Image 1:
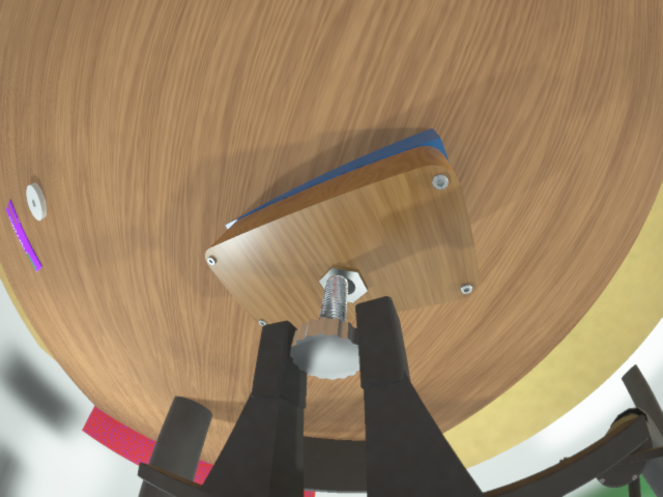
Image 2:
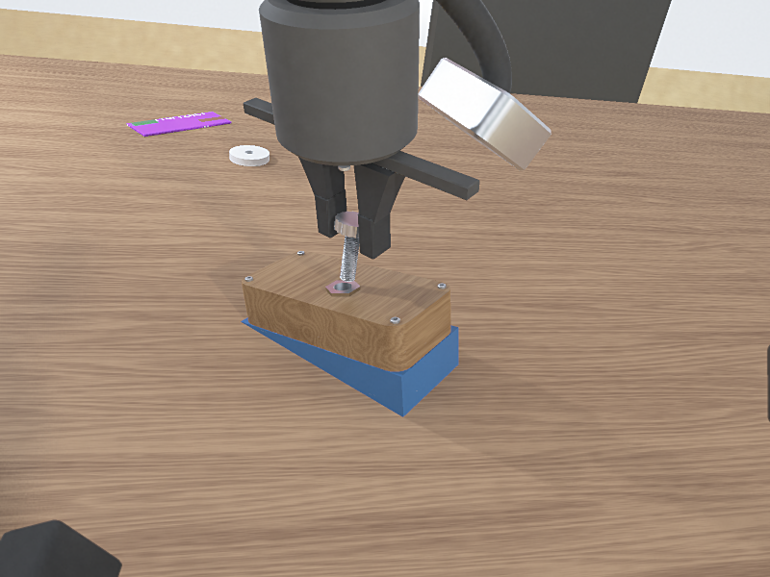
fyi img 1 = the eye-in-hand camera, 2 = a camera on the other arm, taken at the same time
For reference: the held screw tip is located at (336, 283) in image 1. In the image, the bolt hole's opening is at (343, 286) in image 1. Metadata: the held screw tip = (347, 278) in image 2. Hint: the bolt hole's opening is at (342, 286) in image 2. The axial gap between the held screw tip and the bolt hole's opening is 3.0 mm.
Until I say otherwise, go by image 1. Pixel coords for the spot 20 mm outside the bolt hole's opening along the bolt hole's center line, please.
(329, 329)
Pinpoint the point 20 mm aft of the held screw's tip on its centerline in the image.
(331, 323)
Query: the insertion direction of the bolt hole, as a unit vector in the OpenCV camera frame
[0.24, -0.57, 0.78]
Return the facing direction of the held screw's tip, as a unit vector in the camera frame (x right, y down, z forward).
[0.09, -0.47, 0.88]
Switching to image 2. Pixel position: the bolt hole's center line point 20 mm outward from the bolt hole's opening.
(339, 250)
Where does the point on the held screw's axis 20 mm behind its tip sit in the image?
(351, 243)
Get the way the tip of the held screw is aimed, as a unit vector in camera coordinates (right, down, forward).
[-0.14, 0.87, 0.48]
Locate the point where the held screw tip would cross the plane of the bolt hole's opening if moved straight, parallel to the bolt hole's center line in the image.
(348, 283)
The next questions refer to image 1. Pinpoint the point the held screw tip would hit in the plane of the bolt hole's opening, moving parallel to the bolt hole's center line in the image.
(338, 278)
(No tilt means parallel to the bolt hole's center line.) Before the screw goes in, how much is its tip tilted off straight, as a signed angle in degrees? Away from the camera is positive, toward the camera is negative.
+9.8°
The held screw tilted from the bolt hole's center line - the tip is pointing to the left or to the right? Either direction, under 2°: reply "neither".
Left
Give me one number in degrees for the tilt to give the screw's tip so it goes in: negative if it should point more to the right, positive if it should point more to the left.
-6.7°
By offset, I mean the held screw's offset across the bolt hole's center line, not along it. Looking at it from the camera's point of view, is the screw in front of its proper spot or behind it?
front
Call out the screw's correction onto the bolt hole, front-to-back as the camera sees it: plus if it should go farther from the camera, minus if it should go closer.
+3.3 mm
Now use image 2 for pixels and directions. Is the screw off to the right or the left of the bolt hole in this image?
The right
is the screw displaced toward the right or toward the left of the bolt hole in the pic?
toward the right
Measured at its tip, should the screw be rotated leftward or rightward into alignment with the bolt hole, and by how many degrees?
Rightward, 10.8°
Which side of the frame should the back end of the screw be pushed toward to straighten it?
Left
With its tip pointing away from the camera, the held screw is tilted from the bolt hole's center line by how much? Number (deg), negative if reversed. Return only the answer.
5.0
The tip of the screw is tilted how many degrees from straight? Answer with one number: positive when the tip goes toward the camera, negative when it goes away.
-5.0°
